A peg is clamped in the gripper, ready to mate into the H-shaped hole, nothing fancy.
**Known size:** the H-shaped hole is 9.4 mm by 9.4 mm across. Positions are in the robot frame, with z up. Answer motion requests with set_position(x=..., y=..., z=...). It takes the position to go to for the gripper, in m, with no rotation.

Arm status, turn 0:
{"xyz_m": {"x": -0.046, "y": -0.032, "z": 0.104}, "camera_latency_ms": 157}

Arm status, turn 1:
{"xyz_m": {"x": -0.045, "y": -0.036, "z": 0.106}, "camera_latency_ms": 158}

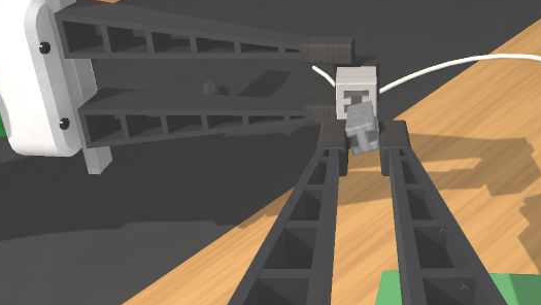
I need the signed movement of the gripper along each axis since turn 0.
{"x": 0.001, "y": -0.004, "z": 0.002}
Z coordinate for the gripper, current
0.106 m
